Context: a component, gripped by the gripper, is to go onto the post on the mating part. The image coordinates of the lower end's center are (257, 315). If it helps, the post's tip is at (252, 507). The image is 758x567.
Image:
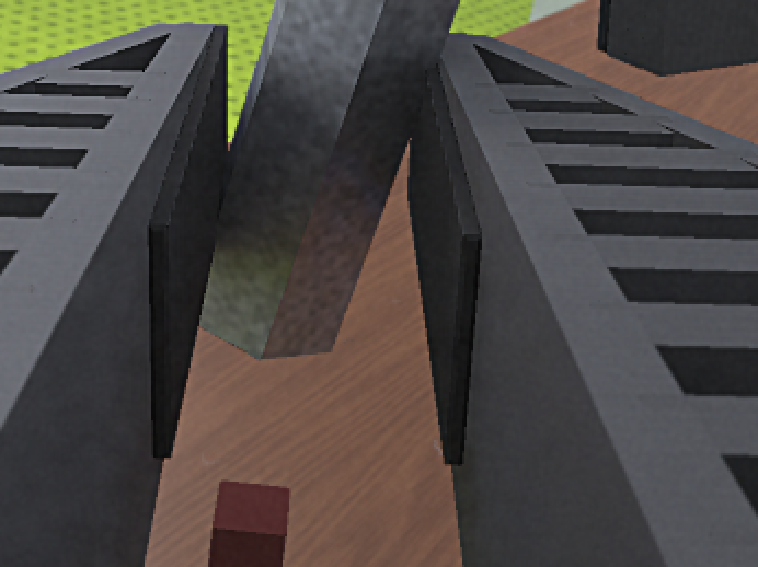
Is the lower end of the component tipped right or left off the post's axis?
left
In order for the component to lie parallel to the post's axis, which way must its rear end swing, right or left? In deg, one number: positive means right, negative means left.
-10.7
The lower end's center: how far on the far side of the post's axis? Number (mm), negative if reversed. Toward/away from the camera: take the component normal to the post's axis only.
-0.1
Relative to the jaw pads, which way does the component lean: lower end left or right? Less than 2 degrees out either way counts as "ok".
left
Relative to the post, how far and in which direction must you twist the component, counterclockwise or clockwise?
Twist it 5.4° clockwise.
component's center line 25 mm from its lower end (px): (353, 35)
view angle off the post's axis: 51.4 degrees
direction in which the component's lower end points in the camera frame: [-0.31, 0.90, 0.31]
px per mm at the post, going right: 11.5
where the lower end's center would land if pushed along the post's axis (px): (235, 505)
